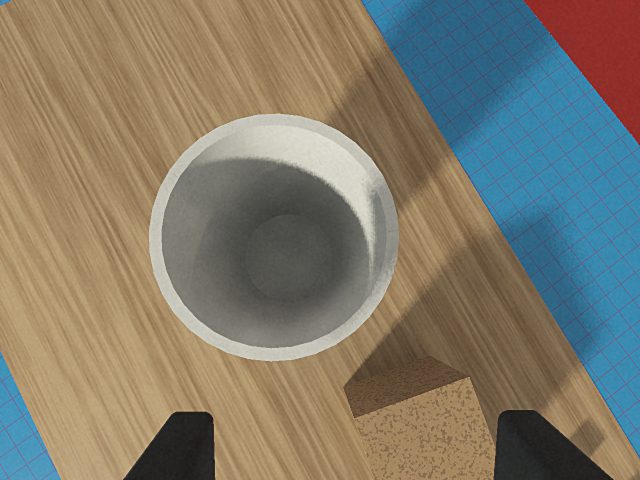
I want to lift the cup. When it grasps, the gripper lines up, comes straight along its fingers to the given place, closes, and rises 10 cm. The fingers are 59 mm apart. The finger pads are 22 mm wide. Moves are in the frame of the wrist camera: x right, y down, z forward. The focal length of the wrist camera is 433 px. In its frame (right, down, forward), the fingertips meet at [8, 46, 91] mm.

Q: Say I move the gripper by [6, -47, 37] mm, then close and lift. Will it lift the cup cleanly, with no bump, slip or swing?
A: Yes

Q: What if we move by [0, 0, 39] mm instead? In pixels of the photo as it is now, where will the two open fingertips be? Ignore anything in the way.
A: [247, 394] and [444, 394]

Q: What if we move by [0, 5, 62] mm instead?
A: [257, 383] and [424, 383]

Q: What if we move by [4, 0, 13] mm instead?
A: [246, 433] and [491, 432]

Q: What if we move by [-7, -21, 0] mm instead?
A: [180, 358] and [461, 358]
